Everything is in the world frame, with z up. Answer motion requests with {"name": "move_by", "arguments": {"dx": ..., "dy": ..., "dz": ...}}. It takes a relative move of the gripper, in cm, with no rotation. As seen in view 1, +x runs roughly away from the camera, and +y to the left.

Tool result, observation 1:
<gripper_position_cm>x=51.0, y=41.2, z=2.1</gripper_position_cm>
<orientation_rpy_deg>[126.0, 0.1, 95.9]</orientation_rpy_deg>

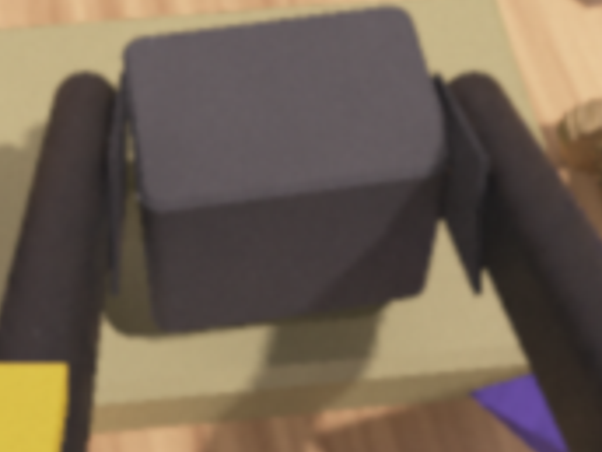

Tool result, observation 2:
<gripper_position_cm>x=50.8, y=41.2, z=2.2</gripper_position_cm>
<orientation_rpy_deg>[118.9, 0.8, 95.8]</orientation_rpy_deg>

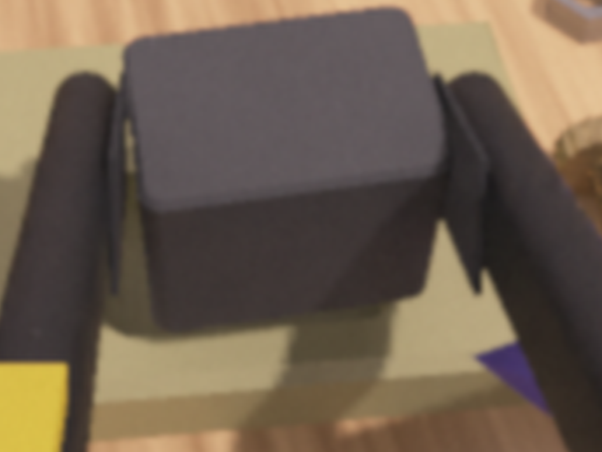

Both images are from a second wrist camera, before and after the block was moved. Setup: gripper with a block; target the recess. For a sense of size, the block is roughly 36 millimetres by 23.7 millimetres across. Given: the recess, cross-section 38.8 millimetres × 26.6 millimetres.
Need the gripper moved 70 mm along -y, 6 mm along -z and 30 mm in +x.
{"name": "move_by", "arguments": {"dx": 3.0, "dy": -7.0, "dz": -0.6}}
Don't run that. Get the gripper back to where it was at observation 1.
{"name": "move_by", "arguments": {"dx": 0.2, "dy": 0.0, "dz": -0.1}}
